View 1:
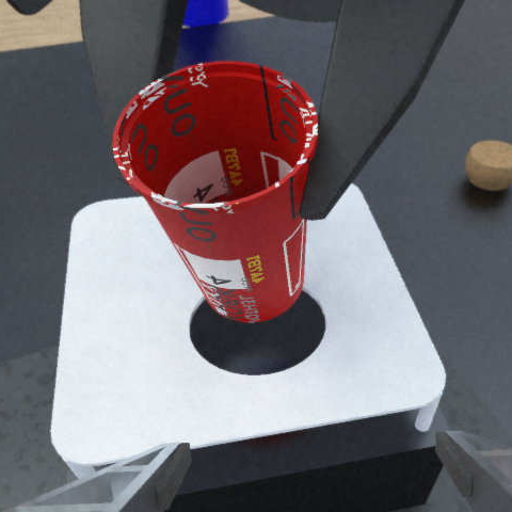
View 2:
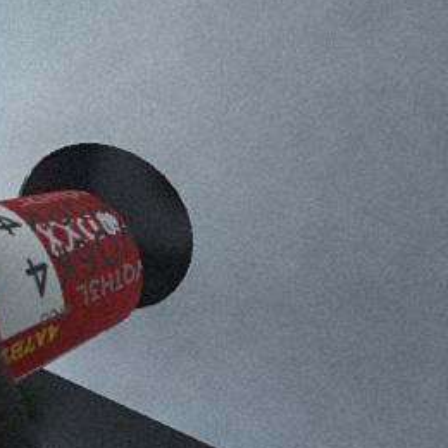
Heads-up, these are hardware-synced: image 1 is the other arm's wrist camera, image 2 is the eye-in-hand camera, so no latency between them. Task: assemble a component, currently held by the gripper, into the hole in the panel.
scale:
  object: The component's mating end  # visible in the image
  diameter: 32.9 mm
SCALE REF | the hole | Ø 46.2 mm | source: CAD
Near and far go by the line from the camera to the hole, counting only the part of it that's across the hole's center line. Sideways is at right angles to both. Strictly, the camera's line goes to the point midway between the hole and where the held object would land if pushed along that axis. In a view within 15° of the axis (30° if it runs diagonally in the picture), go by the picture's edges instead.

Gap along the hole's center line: 14 mm
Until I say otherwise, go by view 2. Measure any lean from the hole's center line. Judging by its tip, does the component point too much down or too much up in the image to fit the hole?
down
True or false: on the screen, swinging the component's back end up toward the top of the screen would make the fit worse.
True
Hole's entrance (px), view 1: (257, 321)
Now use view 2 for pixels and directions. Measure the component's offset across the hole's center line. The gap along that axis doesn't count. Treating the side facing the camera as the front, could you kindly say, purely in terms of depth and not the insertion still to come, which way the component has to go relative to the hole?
Toward the back
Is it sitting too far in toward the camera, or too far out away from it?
Too far in toward the camera
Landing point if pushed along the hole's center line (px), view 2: (109, 237)
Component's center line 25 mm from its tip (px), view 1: (239, 224)
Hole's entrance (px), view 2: (87, 234)
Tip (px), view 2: (75, 260)
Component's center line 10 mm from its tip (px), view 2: (40, 273)
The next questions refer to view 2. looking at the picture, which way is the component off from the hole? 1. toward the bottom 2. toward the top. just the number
1
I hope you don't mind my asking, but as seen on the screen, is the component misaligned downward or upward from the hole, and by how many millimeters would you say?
Downward, 4 mm
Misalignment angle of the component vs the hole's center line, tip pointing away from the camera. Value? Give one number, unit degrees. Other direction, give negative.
-6
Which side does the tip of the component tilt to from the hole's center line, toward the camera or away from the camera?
Toward
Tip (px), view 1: (253, 278)
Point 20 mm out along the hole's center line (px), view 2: (38, 266)
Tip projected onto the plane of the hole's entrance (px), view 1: (256, 309)
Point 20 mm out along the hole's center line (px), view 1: (253, 276)
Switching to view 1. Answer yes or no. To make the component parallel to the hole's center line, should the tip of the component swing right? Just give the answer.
No
